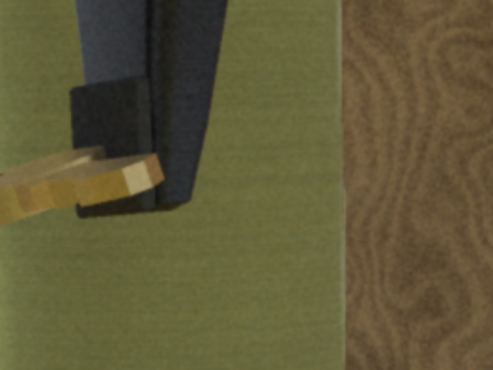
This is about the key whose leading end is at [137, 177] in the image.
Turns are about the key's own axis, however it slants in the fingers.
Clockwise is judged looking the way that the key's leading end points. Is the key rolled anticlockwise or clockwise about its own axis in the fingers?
Clockwise
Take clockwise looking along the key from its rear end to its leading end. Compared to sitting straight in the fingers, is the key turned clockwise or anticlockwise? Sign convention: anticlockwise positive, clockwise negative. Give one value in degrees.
-16
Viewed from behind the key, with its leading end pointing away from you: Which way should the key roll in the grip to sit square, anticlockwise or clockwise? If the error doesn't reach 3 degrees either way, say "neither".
Anticlockwise
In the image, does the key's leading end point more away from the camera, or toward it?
Toward
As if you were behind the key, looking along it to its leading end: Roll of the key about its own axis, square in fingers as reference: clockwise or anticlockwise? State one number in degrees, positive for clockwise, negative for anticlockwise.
16
